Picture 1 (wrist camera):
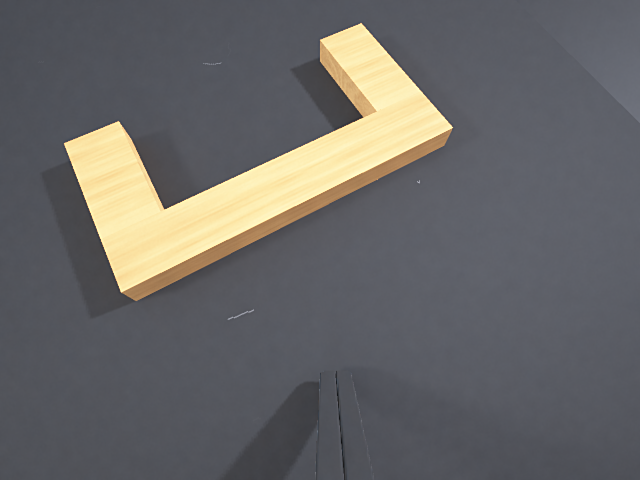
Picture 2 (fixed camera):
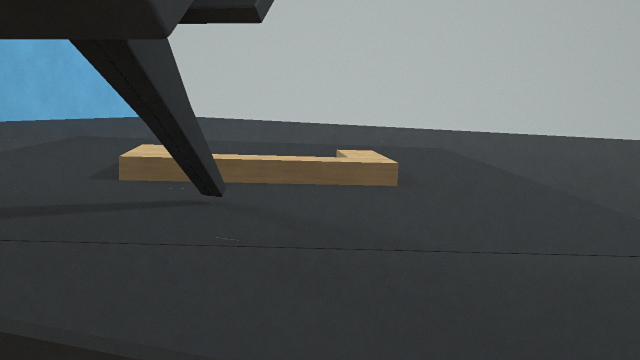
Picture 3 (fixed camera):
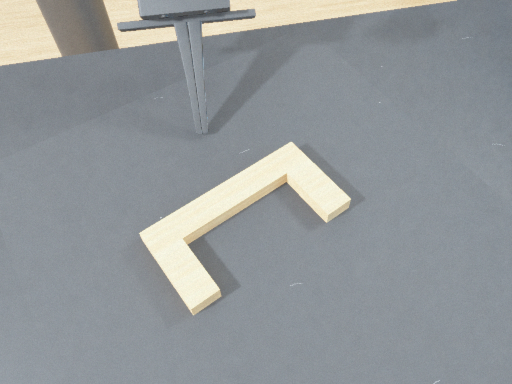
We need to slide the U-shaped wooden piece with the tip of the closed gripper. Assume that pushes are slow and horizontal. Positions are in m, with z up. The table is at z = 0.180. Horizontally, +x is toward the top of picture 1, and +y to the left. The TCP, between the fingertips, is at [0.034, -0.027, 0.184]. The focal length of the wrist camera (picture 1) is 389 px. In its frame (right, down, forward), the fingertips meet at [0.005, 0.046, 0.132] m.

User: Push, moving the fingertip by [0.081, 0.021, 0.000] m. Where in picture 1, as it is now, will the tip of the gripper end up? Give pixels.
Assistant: [282, 172]

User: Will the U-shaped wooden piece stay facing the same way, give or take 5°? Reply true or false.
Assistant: true

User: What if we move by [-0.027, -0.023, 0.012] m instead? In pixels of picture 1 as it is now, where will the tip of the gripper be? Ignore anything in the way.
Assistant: [418, 471]
